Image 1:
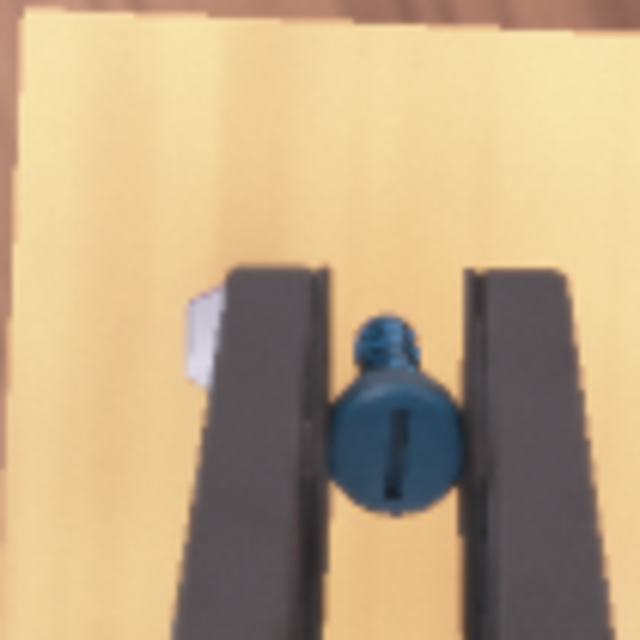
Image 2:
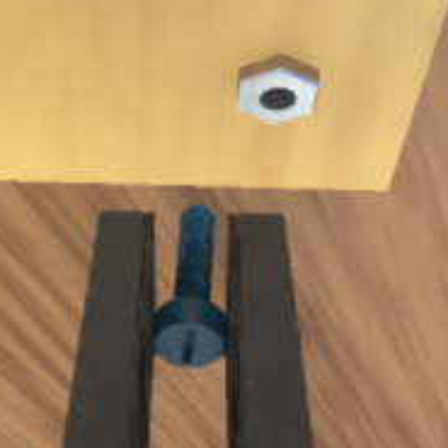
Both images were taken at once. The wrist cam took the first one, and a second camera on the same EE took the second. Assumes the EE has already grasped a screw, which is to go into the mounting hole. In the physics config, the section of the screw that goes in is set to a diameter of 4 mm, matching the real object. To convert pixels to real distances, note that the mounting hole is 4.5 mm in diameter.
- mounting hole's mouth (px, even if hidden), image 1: (252, 343)
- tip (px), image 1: (385, 342)
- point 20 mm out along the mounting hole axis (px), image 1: (228, 364)
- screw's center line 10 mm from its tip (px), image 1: (391, 398)
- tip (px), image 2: (197, 216)
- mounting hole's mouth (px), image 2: (278, 99)
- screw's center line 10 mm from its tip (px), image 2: (193, 282)
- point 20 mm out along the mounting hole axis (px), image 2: (283, 246)
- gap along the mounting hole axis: 15.6 mm
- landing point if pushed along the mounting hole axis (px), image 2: (198, 104)
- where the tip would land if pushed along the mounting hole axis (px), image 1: (387, 328)
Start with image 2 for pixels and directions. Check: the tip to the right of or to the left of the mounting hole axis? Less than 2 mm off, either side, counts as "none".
left
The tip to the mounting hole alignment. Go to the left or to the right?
right
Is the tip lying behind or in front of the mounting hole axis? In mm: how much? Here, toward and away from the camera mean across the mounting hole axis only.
0.6 mm behind
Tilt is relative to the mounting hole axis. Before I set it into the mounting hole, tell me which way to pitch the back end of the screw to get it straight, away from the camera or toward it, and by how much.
Away from the camera by 15°
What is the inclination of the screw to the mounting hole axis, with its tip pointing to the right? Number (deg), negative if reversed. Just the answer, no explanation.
2
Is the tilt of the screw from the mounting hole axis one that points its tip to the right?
yes
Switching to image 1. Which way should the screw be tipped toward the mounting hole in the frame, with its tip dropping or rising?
dropping
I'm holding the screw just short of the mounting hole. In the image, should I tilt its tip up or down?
Down
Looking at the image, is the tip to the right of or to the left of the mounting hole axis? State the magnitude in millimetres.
9.4 mm right
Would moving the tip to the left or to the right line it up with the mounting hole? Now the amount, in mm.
9.4 mm left
